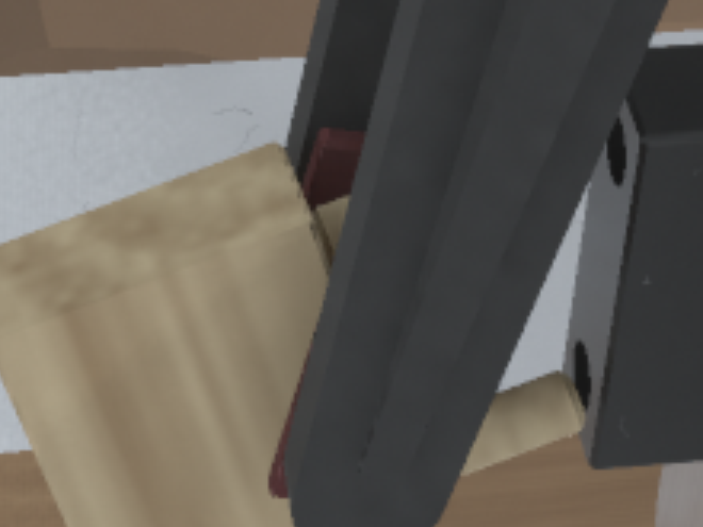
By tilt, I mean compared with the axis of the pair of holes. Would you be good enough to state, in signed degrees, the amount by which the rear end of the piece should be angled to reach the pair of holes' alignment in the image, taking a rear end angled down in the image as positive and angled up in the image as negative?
-17°
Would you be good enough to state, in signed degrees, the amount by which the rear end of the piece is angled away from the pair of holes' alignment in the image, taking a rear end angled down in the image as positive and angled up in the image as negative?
+17°
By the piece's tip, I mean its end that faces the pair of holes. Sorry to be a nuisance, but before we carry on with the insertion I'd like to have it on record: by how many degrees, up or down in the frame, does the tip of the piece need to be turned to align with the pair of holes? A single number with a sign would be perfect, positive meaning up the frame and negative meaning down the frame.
-17°
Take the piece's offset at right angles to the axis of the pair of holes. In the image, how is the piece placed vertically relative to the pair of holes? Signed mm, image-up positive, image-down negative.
-1.3 mm
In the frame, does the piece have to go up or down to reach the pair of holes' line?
It has to go up in the frame.
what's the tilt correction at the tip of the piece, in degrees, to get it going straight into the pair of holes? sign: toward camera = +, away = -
-8°
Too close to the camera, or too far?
Too close.
